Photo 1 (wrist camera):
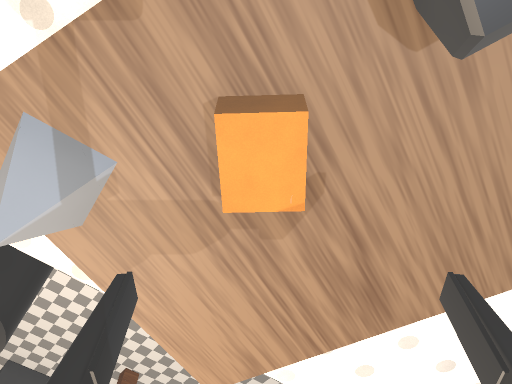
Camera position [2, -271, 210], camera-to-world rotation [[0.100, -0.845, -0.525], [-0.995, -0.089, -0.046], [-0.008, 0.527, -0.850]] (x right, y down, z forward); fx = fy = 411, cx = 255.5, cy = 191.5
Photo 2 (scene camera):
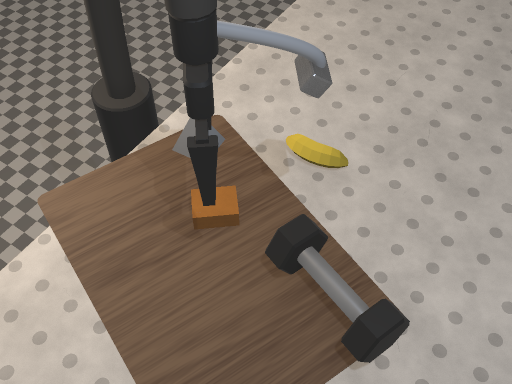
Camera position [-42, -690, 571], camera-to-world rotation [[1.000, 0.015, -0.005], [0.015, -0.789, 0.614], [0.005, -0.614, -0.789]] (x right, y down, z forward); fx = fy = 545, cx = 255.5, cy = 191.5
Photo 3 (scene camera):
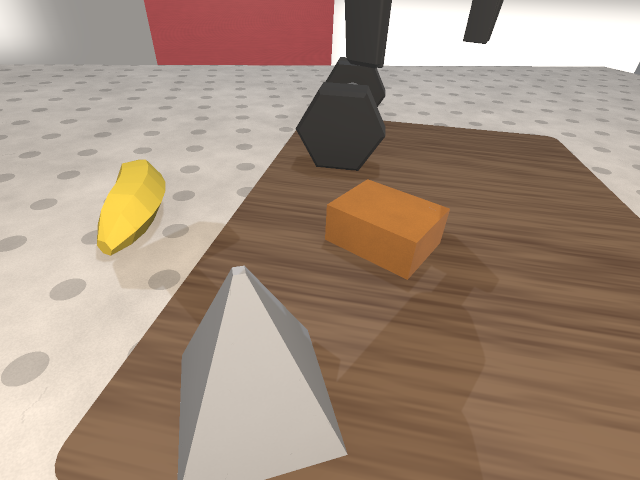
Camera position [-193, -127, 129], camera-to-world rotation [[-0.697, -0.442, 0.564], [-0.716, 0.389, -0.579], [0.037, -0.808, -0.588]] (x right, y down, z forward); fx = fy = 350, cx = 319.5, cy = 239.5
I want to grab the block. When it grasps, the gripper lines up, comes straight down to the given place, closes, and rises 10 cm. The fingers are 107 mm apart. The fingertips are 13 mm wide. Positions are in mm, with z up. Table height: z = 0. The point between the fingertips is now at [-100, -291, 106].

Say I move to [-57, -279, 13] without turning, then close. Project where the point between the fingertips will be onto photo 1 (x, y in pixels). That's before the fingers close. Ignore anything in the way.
[265, 81]

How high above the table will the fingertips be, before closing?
13 mm

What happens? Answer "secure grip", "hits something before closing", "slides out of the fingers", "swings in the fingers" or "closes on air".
closes on air
